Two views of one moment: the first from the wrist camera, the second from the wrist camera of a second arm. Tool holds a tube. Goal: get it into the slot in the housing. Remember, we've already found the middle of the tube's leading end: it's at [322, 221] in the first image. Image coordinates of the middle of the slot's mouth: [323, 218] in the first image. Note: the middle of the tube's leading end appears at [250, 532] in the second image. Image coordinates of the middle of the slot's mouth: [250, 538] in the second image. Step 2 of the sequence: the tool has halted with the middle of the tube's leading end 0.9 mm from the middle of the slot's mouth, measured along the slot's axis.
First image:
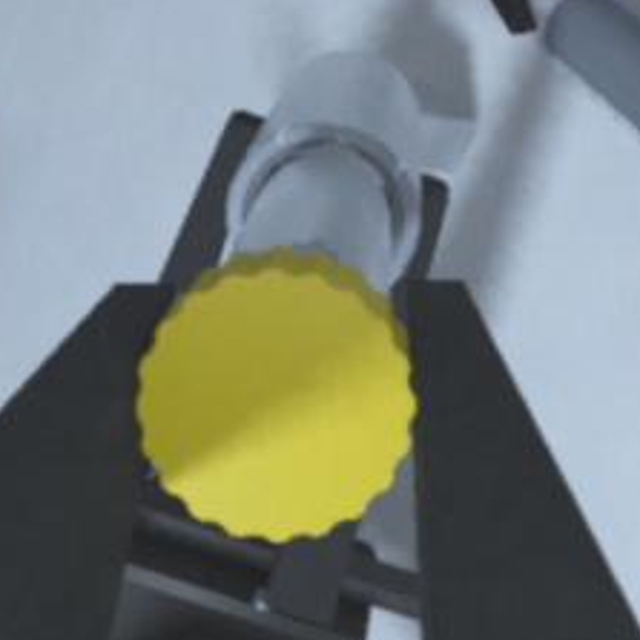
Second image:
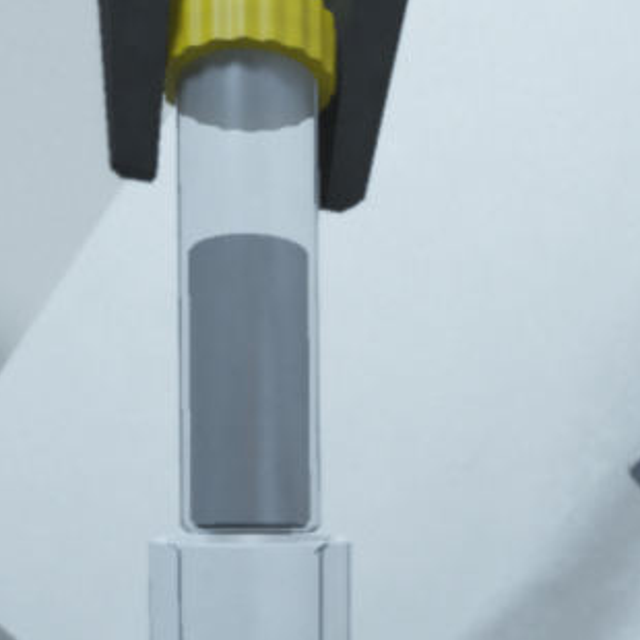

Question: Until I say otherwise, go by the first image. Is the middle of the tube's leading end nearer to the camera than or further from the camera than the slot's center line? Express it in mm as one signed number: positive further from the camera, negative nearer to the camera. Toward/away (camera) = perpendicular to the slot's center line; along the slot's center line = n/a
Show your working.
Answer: The first image: tip at [322, 221], slot at [323, 218]
The second image: tip at [250, 532], slot at [250, 538]
Let g be the gap along the axis, d the offset away from the first image's camera, and s the offset to the right in the first image
s ≈ 0.0 mm
In the first image it looks 0.5 mm out along the axis: 0.31 g + 0.95 d = 0.5
In the second image it looks 0.9 mm out along the axis: 1.0 g - 0.05 d = 0.9
Solving: g = 0.9 mm, d = 0.2 mm
Answer: +0.2
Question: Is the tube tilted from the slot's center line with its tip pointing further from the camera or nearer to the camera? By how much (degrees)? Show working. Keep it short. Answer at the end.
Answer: If it were straight, the tube would be seen about 18° from end-on
It's seen about 14° from end-on
Its back end leans 18 - 14 = 4° nearer to the camera, so its tip points further from the camera
Answer: further, 4°
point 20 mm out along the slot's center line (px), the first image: [312, 259]
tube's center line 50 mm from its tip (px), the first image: [299, 313]
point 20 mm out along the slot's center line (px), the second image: [249, 413]
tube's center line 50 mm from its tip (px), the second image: [248, 223]
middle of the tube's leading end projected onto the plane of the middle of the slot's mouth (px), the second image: [250, 538]
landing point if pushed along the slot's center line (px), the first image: [322, 220]
